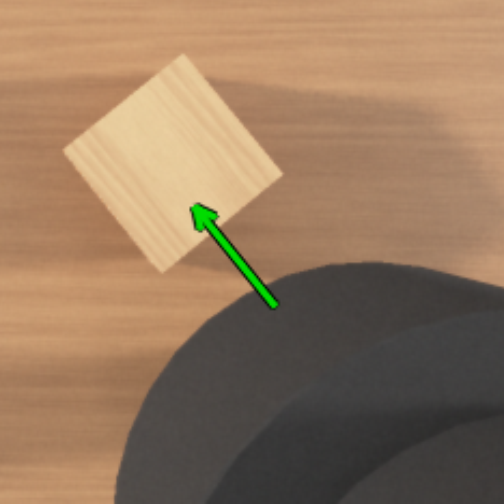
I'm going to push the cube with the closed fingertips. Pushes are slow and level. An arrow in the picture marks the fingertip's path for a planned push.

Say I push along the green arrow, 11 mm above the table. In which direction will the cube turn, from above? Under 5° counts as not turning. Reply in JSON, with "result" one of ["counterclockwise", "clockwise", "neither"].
{"result": "neither"}

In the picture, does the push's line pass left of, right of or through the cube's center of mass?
Through it

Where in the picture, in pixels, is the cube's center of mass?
[164, 163]
